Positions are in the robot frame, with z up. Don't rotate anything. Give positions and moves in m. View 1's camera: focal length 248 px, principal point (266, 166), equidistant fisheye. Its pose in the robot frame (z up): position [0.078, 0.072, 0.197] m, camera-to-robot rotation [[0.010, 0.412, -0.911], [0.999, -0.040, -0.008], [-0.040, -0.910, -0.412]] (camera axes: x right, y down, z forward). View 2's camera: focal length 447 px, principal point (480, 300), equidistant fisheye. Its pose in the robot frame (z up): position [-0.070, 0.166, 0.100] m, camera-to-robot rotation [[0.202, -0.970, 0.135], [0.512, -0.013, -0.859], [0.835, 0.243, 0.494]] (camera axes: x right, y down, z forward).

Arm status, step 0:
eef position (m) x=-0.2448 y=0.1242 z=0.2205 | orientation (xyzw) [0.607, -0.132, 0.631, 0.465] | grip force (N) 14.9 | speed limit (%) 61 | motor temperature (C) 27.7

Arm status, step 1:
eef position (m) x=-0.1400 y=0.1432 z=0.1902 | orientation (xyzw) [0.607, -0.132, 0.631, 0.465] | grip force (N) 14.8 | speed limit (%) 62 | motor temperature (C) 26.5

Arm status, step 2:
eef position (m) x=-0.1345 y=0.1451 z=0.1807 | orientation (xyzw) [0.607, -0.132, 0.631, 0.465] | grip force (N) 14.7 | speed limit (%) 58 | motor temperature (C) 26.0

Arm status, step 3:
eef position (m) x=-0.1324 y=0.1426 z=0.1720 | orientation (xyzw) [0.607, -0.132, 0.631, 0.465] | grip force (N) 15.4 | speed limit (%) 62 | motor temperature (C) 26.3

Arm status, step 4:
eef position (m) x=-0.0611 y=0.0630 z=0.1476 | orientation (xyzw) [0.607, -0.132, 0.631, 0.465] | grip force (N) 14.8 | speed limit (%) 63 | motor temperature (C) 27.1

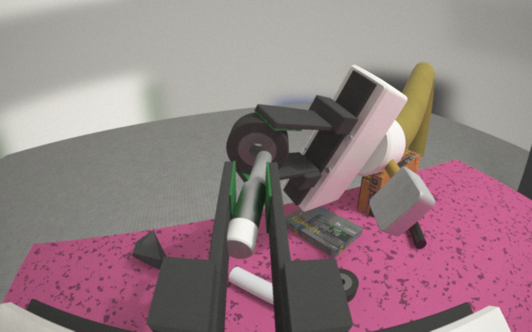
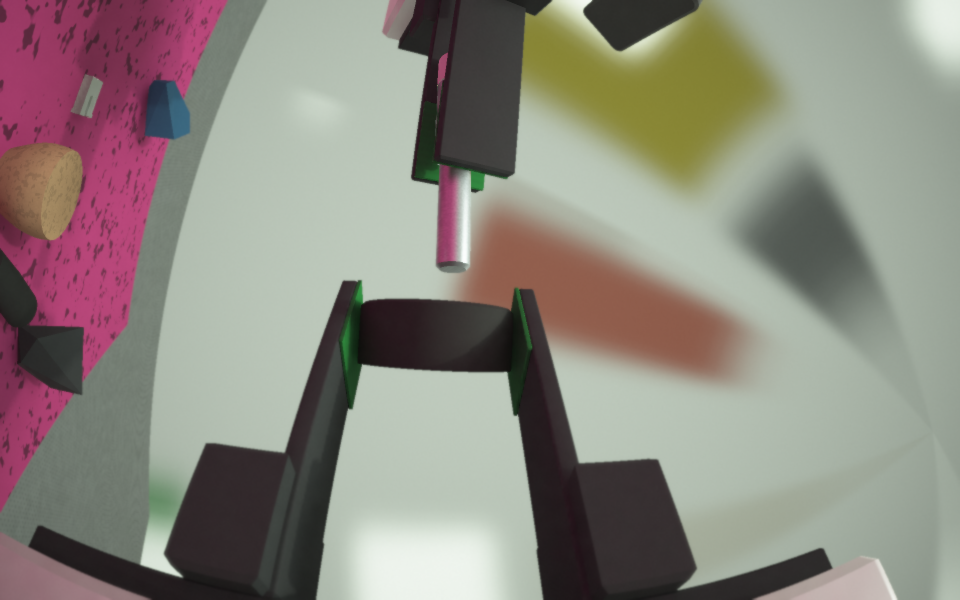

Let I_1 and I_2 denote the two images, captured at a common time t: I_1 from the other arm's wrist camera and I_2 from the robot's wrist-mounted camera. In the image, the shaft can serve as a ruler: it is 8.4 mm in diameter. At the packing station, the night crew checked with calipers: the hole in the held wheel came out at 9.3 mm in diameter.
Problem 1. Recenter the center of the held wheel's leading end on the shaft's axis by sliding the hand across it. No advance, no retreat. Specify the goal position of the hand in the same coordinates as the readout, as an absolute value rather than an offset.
x=-0.0600 y=0.0687 z=0.1486
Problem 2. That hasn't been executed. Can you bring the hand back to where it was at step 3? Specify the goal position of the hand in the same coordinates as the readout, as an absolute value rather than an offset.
x=-0.1324 y=0.1426 z=0.1720
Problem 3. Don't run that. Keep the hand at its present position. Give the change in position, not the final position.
x=0.0000 y=0.0000 z=0.0000
